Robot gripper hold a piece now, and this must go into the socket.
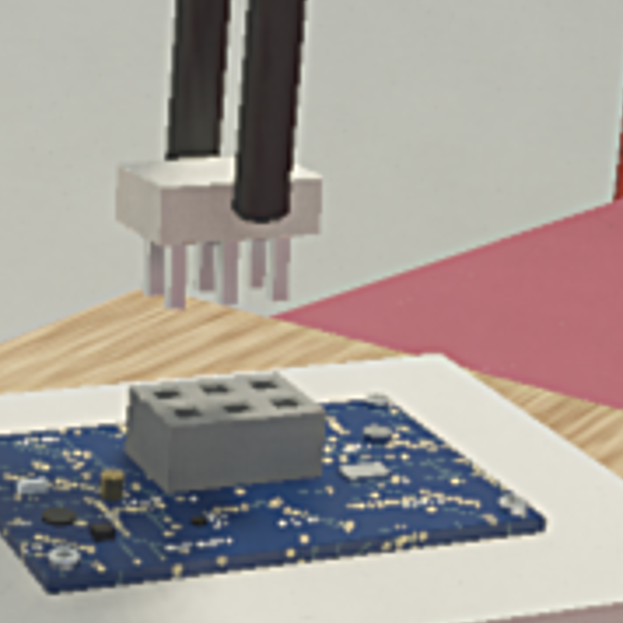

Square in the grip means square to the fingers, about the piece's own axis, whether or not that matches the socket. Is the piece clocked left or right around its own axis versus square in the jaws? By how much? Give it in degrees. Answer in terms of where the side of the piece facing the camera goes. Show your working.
Across its bottom, its midline runs from (156, 301) to (272, 292)
Square in the fingers, that would run from (156, 301) to (272, 292)
So it's rolled about 0°
Answer: 0°

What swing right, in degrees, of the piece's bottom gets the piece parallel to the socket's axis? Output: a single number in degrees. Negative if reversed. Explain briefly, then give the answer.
Bottom at (215, 296)
20 mm back along its center line: (217, 206)
If it were straight, that would be at (220, 208)
The difference has a component of 3.0 px left
At about 4.67 px/mm, that's 3.0 / 4.67 = 0.6 mm
Its top leans asin(0.6 / 20) = 2° that way, so its bottom points right
Answer: -2

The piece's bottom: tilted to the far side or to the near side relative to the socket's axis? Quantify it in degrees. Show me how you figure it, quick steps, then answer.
If it were straight, the piece would be seen about 72° from end-on
It's seen about 76° from end-on
Its top leans 76 - 72 = 4° to the far side, so its bottom points to the near side
Answer: Near side, 4°
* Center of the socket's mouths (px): (226, 397)
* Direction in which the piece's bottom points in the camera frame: [-0.02, 0.97, 0.23]
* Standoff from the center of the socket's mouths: 29.1 mm
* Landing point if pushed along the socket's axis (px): (207, 422)
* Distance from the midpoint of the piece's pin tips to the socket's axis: 16.8 mm
